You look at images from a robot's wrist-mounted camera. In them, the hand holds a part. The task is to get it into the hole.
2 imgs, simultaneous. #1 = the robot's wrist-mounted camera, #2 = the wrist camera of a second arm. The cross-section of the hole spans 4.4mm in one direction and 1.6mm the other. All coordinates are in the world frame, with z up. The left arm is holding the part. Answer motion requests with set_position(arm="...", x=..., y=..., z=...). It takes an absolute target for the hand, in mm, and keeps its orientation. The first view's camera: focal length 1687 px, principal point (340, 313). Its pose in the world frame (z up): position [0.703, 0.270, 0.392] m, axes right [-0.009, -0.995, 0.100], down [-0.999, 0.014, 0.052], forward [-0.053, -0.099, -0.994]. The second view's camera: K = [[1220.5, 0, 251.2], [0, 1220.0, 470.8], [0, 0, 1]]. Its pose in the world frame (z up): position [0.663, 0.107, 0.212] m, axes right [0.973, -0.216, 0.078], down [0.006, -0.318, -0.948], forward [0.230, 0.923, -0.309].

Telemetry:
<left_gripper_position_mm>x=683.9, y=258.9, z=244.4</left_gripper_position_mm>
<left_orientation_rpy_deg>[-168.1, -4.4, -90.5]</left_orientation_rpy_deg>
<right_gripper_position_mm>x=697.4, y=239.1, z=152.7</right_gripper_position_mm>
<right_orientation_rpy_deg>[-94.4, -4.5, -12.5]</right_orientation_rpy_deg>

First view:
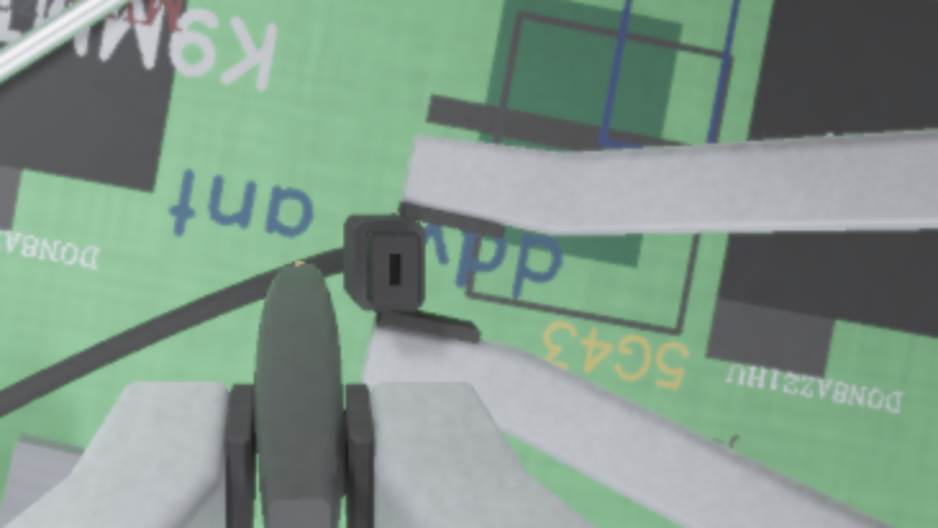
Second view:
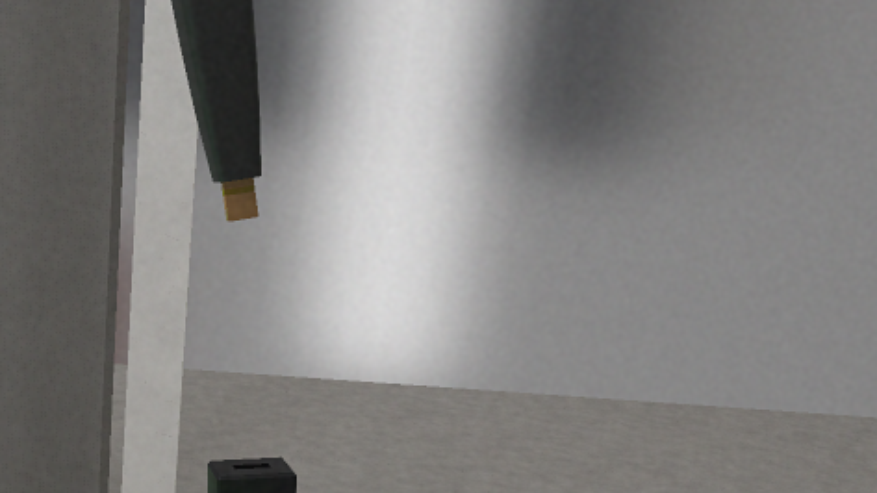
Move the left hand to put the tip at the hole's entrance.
set_position(arm="left", x=683.9, y=244.0, z=217.4)

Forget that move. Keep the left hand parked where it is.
set_position(arm="left", x=683.9, y=258.9, z=244.4)

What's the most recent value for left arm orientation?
[-168.1, -4.4, -90.5]
